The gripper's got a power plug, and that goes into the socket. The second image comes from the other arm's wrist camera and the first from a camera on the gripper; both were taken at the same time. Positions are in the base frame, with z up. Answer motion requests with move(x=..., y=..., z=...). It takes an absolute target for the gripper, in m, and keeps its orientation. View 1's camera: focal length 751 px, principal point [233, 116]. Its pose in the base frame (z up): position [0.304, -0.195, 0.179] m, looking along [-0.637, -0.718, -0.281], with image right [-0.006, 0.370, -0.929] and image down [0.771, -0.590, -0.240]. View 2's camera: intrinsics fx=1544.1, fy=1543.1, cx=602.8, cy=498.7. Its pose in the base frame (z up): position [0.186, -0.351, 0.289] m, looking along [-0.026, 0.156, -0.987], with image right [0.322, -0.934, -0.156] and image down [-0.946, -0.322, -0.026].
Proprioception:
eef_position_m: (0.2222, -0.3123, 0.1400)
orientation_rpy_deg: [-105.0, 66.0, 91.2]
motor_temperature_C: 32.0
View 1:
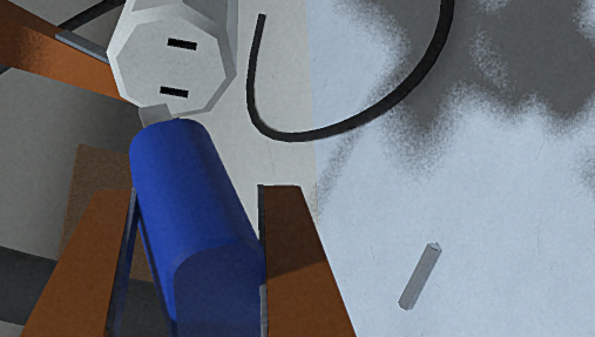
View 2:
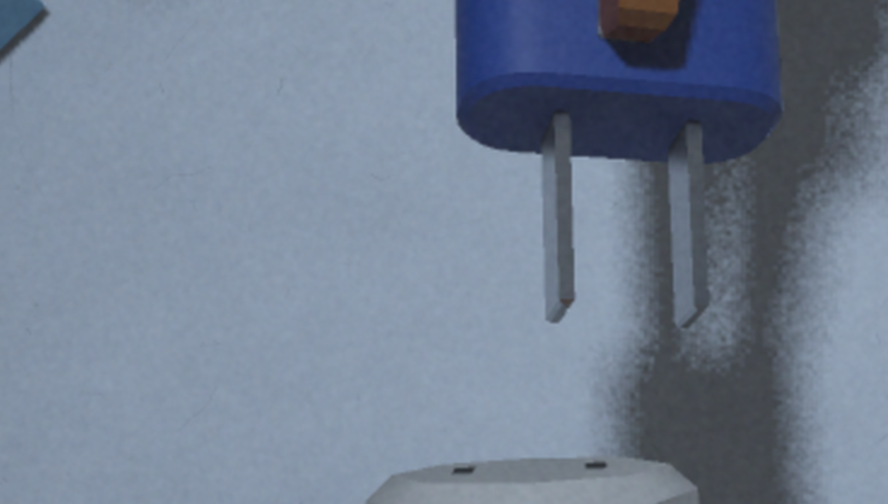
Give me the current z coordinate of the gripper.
0.1400
